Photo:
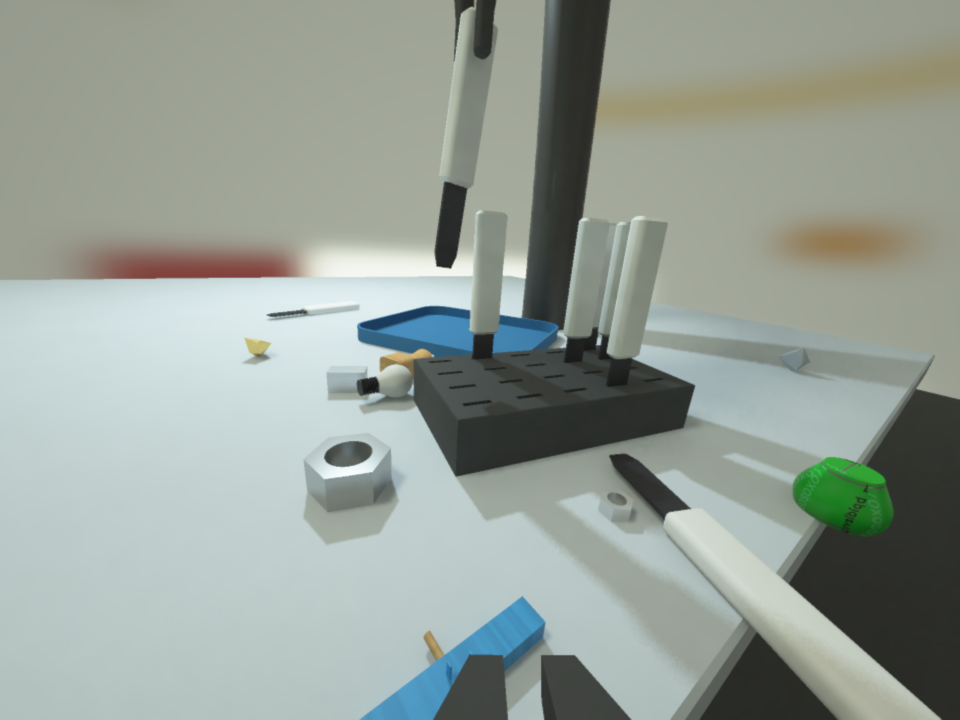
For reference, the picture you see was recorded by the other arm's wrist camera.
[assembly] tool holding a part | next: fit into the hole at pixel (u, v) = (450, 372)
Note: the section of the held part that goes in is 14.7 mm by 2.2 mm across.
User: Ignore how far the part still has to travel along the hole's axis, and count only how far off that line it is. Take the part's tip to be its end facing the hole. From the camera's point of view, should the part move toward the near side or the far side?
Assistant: Toward the near side.
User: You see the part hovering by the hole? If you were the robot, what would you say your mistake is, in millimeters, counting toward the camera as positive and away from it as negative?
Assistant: -13 mm
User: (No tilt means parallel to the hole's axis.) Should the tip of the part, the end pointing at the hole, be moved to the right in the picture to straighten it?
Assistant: Yes
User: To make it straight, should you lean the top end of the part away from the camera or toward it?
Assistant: toward
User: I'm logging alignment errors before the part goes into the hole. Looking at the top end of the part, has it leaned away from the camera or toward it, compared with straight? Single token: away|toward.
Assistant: away
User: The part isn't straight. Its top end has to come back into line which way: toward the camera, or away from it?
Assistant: toward
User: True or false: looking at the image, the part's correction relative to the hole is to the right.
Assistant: True
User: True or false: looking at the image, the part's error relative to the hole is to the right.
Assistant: False
